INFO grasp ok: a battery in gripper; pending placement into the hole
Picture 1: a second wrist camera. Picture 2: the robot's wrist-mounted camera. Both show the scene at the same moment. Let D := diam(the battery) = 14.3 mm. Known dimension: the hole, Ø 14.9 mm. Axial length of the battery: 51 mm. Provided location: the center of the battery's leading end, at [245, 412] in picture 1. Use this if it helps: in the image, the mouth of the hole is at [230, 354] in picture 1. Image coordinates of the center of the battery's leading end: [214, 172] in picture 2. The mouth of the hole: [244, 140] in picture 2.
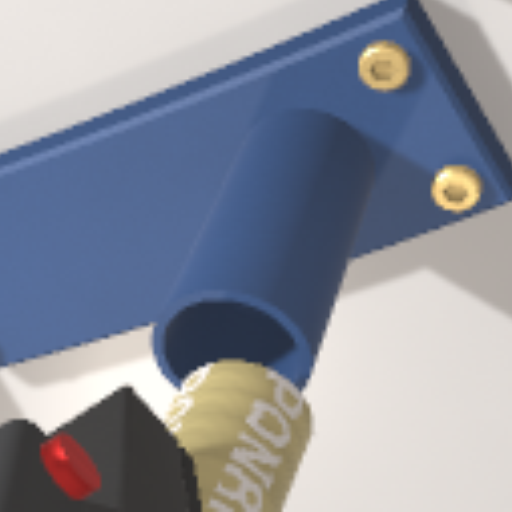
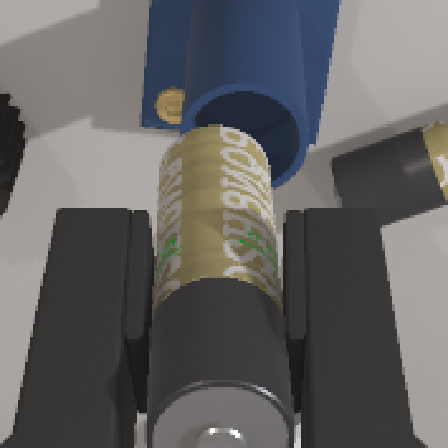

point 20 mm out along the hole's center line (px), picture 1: [178, 477]
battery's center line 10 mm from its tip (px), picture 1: [218, 472]
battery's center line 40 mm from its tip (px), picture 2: [219, 371]
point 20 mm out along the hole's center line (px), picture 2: [243, 222]
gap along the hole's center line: 6 mm
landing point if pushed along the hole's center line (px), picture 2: [215, 148]
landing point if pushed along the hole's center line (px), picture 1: [260, 375]
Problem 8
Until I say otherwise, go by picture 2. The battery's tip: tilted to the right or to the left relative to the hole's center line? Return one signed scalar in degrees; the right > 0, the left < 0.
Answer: -2.1
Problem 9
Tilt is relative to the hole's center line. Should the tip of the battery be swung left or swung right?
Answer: It should be swung right.
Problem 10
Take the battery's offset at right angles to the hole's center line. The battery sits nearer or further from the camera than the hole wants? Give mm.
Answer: Further, 1 mm.
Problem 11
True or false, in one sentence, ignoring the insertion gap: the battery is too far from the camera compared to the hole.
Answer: True, it is too far from the camera.
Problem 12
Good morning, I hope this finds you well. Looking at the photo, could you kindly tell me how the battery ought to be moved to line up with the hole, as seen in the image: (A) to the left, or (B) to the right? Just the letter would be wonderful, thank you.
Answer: B
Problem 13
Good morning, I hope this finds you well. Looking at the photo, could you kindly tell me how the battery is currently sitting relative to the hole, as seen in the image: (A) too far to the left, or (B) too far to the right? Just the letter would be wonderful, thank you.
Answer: A
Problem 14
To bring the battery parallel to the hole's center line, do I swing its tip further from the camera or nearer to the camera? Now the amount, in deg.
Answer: nearer, 0.2 deg
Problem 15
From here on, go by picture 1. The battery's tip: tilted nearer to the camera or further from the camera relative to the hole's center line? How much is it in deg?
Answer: further, 1.2 deg
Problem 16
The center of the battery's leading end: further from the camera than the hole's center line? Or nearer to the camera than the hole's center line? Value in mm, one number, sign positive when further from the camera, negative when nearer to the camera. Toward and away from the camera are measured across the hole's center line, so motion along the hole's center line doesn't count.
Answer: 1
